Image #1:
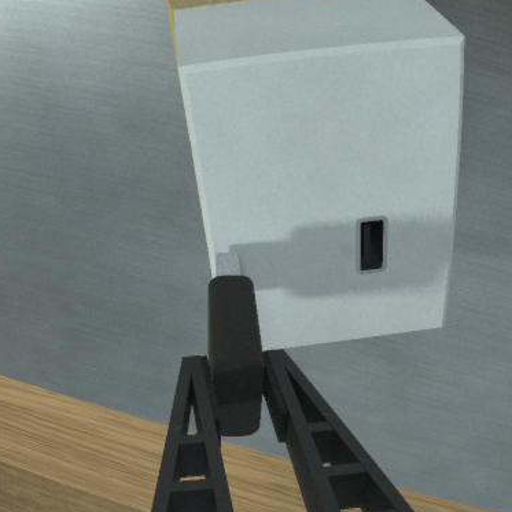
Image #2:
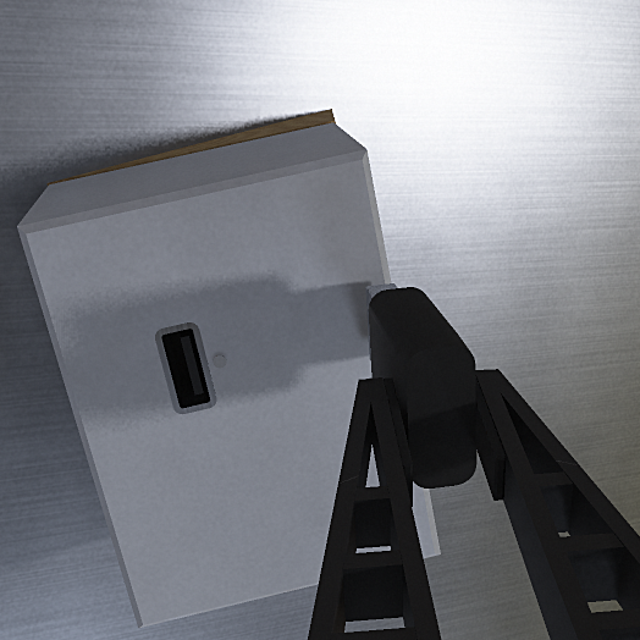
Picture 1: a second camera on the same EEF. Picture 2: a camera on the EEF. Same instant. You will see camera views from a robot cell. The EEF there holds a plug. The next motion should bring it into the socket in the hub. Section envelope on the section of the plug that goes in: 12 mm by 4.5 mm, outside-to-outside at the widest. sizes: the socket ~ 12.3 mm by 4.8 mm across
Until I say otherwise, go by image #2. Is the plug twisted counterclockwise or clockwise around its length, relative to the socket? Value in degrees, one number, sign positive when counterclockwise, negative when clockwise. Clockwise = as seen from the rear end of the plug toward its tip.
-7.3
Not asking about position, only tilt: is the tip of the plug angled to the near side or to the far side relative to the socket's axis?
near side
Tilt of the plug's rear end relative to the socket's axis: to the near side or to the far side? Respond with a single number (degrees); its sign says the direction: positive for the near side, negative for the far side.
-2.0
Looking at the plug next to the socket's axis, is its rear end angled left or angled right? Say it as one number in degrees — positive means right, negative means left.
0.7
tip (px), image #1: (226, 276)
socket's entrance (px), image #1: (371, 245)
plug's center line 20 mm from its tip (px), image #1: (232, 341)
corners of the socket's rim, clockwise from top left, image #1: (360, 222), (383, 219), (382, 268), (360, 270)
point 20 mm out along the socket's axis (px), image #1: (395, 308)
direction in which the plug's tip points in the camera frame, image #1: [0.03, -0.62, 0.79]
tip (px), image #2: (381, 321)
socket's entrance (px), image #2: (186, 368)
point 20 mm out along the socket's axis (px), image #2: (186, 421)
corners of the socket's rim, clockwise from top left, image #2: (160, 335), (192, 327), (211, 401), (180, 408)
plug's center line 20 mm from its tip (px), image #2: (412, 371)
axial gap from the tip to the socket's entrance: 2.4 mm
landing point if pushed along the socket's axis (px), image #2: (378, 316)
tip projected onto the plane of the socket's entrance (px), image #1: (225, 269)
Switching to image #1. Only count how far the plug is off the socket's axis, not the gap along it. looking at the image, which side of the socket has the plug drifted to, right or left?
left
